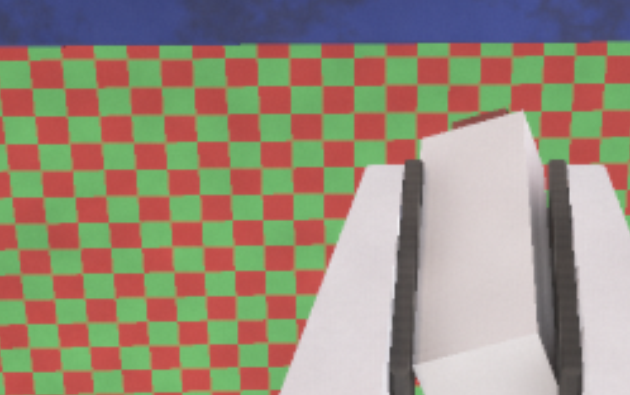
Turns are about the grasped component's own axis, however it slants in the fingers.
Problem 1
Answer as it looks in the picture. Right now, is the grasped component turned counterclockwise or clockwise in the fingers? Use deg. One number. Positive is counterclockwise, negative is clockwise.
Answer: +18

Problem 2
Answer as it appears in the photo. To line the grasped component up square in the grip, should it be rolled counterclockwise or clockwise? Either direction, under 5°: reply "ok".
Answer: clockwise

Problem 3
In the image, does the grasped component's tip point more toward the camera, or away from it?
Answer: away
